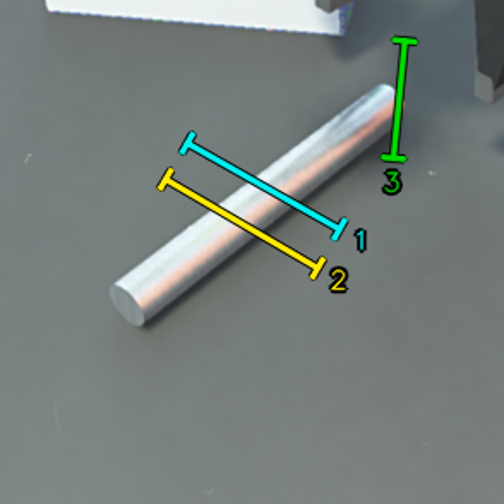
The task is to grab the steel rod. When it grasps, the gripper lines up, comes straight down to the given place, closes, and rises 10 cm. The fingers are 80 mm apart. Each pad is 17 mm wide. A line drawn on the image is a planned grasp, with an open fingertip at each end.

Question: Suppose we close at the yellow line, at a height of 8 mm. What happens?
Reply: It's held firmly, and lifts cleanly.
